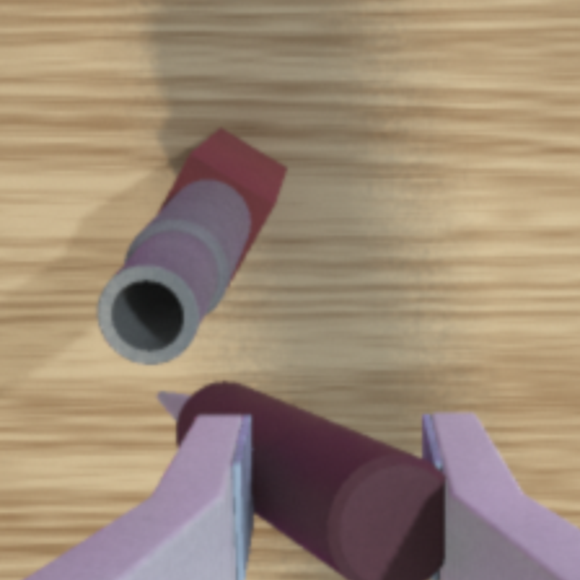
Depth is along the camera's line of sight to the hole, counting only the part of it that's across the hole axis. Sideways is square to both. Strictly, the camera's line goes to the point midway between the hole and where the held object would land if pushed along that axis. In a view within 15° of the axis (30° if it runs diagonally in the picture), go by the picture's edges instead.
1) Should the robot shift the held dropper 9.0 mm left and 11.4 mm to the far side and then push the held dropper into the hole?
No. That move goes the wrong way. Swing the held dropper's rear end 14 degrees left and 17 degrees to the far side, pivoting on its leading end. Shift the held dropper 9.0 mm left and 11.4 mm to the near side. Then push it straight in.
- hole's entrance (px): (147, 316)
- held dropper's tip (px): (161, 396)
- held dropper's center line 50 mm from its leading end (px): (241, 440)
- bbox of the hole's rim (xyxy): [111, 280, 183, 351]
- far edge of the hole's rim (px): (131, 346)
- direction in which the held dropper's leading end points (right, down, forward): [-0.37, -0.18, 0.91]
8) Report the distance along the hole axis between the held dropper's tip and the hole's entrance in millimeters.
Hard to tell from nearly end-on: probably 0 to 20 mm. A look from the side would settle it.
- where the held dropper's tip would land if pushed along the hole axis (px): (163, 394)
